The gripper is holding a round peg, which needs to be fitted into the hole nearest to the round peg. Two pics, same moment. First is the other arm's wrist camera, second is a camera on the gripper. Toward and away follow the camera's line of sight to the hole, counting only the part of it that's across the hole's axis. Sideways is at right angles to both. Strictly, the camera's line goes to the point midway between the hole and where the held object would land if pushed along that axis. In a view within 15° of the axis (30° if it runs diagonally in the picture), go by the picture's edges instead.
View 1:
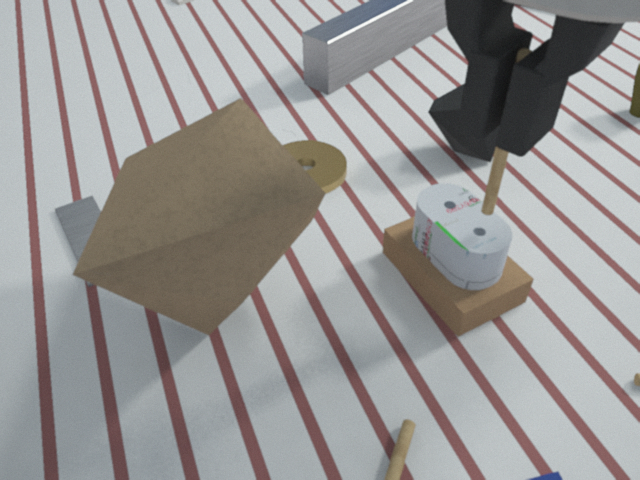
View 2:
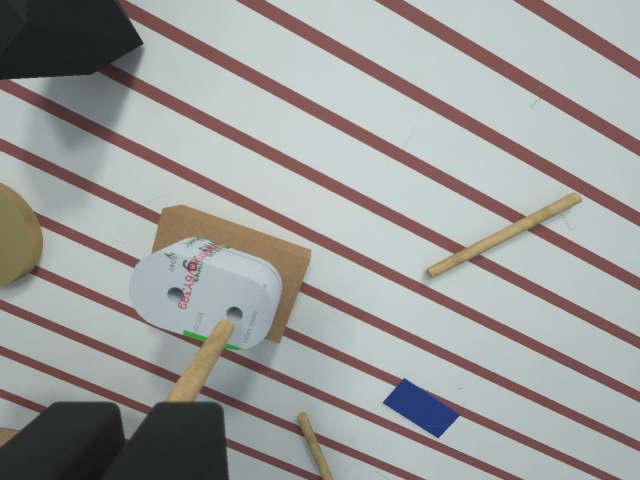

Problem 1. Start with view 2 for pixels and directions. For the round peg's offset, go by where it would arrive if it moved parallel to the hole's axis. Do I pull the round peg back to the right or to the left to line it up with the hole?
left
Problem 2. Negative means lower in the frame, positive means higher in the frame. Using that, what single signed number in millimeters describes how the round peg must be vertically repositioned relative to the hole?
-1.2 mm
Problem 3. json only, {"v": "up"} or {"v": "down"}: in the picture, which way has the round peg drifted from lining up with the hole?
{"v": "up"}
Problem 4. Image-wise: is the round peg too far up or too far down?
Too far up
